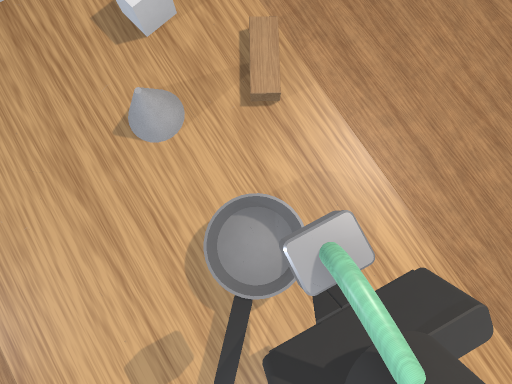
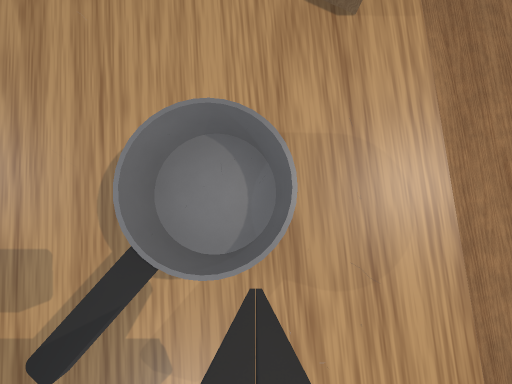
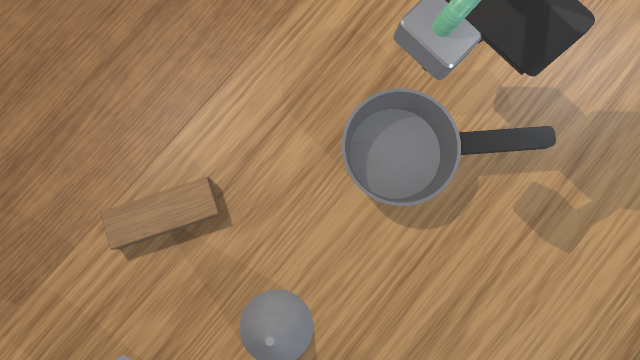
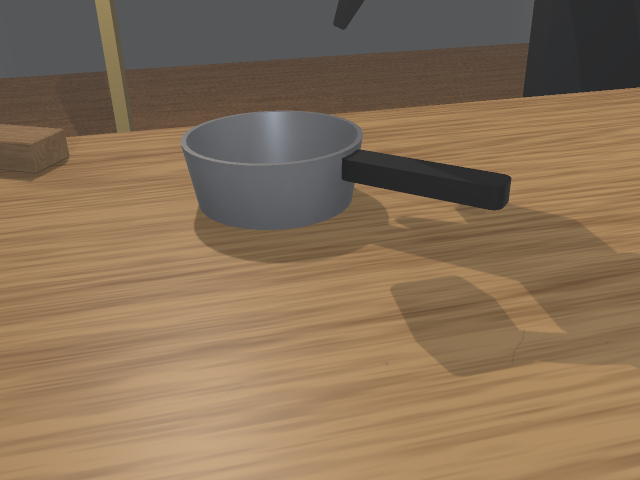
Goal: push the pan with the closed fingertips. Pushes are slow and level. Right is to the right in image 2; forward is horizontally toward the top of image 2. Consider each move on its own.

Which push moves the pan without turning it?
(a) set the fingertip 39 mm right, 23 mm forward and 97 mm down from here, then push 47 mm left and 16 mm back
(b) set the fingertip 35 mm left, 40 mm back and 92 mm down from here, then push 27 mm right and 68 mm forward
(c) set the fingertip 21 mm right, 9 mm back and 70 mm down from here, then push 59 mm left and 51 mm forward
(c)

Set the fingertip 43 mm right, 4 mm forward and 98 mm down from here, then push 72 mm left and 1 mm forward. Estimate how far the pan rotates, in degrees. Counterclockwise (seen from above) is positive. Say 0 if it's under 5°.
-16

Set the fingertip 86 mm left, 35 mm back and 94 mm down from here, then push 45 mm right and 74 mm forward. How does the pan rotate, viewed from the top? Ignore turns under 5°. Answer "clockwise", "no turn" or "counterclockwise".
no turn

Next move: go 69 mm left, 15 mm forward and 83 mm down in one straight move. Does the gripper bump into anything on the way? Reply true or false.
true

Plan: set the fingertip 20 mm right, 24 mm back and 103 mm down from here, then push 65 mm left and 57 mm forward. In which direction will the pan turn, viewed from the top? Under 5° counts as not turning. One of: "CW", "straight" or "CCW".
CW

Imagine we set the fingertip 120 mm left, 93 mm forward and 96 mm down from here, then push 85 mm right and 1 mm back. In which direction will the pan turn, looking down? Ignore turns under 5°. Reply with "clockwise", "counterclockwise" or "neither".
clockwise

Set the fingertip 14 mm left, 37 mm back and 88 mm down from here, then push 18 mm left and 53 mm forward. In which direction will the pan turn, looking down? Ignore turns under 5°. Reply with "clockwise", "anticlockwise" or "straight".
straight

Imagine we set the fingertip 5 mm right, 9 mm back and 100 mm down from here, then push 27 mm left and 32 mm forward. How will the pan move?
It slides along with almost no turn.

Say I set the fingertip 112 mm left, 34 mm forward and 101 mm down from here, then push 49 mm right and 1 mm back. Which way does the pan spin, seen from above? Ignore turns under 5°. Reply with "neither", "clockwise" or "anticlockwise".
anticlockwise

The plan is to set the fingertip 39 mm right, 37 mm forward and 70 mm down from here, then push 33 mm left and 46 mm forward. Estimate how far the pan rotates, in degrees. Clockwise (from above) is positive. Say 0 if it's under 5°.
-27

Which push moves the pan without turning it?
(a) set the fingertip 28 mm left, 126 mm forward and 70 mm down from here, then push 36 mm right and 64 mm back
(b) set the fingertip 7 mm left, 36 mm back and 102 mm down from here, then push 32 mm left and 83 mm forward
(b)
